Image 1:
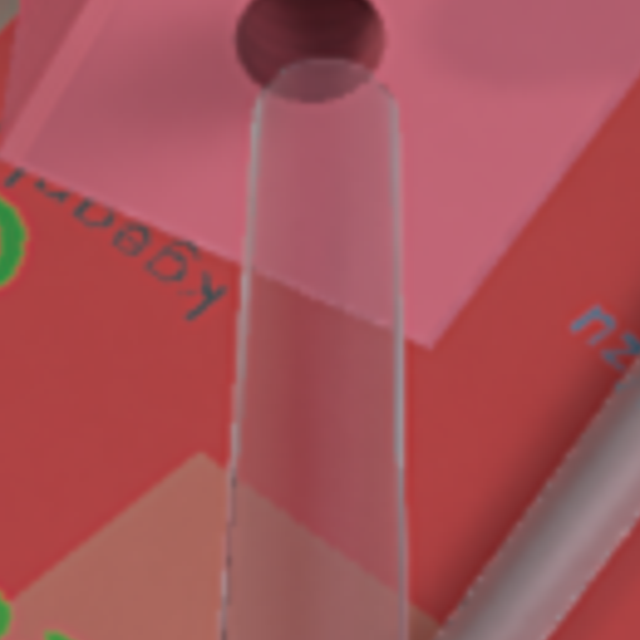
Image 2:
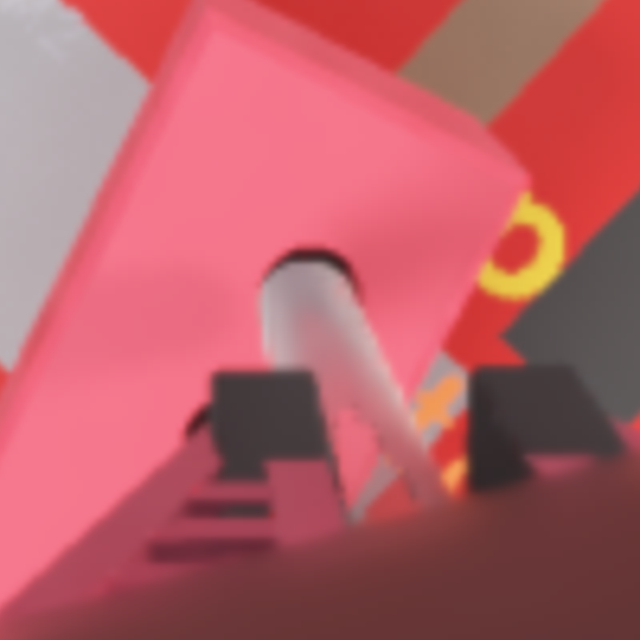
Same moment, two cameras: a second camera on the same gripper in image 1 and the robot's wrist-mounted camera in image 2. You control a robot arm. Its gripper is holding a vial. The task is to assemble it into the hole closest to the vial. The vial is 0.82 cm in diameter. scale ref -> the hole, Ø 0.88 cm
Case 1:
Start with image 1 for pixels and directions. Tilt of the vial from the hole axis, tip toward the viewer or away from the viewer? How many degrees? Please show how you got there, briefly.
If it were straight, the vial would be seen about 34° from end-on
It's seen about 33° from end-on
Its rear end leans 34 - 33 = 1° toward the viewer, so its tip points away from the viewer
Answer: away, 1°
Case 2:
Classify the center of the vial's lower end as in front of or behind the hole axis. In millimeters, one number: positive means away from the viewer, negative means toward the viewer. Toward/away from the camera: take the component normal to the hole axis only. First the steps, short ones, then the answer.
Tip at [326, 113], hole at [310, 40]
Gap along the axis ≈ 7.1 mm
Pushed straight in, it lands at [324, 46]
Its miss has a component of 6.8 px away from the viewer
Scale that way ≈ 14.46 px/mm
Offset = 6.8 / 14.46 = 0.5 mm
Answer: 0.5
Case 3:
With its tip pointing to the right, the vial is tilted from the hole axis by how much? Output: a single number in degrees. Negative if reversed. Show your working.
Tip at [326, 113]
30 mm back along its center line: [317, 465]
If it were straight, that would be at [335, 466]
The difference has a component of 18.4 px to the left
At about 21.22 px/mm, that's 18.4 / 21.22 = 0.9 mm
Its rear end leans asin(0.9 / 30) = 2° that way, so its tip points to the right
Answer: 2
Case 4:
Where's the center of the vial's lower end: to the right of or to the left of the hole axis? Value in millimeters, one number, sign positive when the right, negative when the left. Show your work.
Tip at [326, 113], hole at [310, 40]
Gap along the axis ≈ 7.1 mm
Pushed straight in, it lands at [324, 46]
Its miss has a component of 13.9 px to the right
Scale that way ≈ 17.17 px/mm
Offset = 13.9 / 17.17 = 0.8 mm
Answer: 0.8
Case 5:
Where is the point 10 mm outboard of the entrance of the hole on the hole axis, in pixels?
[312, 135]
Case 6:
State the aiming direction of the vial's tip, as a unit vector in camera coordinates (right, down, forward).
[0.05, -0.69, 0.72]
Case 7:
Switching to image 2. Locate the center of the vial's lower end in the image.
[304, 308]
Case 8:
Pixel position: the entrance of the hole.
[310, 297]
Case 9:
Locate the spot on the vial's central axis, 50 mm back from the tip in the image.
[363, 463]
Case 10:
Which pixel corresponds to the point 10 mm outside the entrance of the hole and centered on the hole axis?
[316, 320]
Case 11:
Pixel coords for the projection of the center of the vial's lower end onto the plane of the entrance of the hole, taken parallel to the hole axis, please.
[300, 292]
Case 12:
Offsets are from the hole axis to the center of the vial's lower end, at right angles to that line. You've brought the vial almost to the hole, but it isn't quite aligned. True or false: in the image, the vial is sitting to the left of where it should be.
True
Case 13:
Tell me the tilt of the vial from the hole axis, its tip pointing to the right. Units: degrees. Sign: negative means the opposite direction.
-2
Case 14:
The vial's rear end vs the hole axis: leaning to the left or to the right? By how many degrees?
right, 2°
